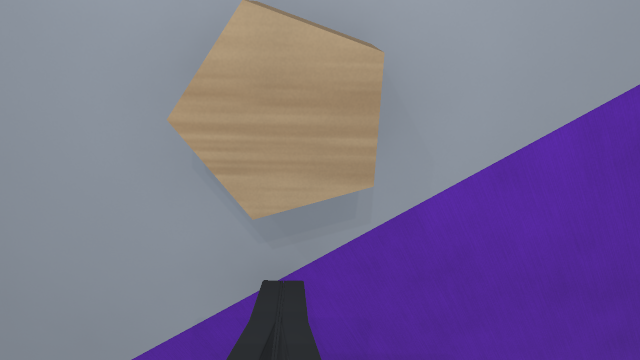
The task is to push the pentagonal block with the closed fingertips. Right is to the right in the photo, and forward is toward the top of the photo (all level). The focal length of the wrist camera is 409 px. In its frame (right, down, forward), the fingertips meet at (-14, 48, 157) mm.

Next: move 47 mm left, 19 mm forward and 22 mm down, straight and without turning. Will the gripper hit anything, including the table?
Yes.

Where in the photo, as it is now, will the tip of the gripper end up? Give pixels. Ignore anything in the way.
(171, 231)
